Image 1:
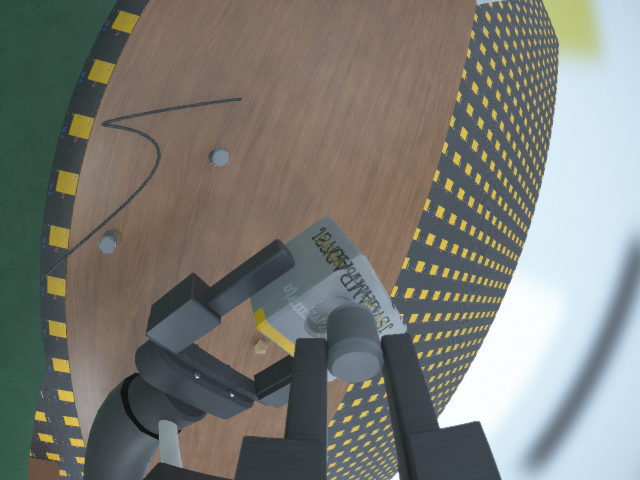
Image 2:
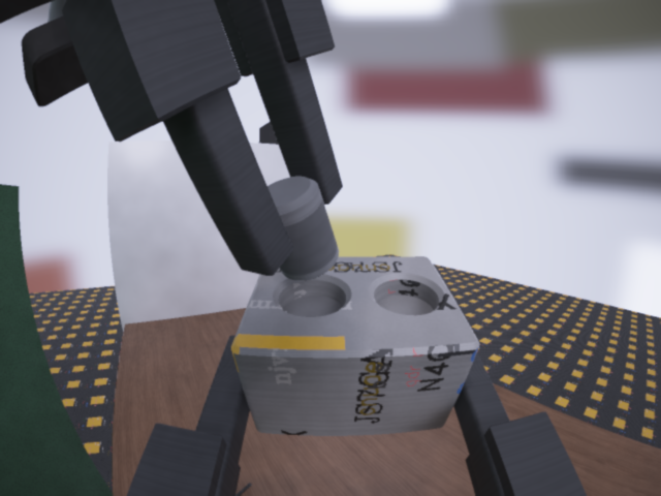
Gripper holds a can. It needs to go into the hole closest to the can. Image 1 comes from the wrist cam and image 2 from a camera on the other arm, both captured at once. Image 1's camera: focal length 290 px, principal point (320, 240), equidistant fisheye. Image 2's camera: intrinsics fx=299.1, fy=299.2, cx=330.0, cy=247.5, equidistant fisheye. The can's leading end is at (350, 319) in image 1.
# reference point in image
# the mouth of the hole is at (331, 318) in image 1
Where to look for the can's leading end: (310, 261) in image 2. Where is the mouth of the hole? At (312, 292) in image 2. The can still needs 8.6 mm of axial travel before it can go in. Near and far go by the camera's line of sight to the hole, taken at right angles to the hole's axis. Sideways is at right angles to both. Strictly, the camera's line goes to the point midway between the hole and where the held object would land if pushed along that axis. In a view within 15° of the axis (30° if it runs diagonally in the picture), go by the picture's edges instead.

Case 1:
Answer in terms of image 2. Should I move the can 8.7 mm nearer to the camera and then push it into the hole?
No. Tilt the can's back end 15.8° to the right and 13.2° further from the camera, pivoting on its leading end. Then make that move, and slide it straight in.
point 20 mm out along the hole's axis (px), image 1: (345, 346)
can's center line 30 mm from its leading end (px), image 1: (355, 364)
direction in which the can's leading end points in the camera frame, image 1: [0.02, -0.40, 0.92]
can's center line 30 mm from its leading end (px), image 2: (284, 196)
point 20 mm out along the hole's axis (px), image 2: (310, 244)
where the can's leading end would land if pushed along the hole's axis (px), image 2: (311, 281)
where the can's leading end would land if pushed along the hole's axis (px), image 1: (344, 308)
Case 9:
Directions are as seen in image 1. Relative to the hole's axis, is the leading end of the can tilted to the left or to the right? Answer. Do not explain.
right
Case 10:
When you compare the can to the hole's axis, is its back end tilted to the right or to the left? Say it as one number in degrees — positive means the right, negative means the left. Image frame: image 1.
-15.8
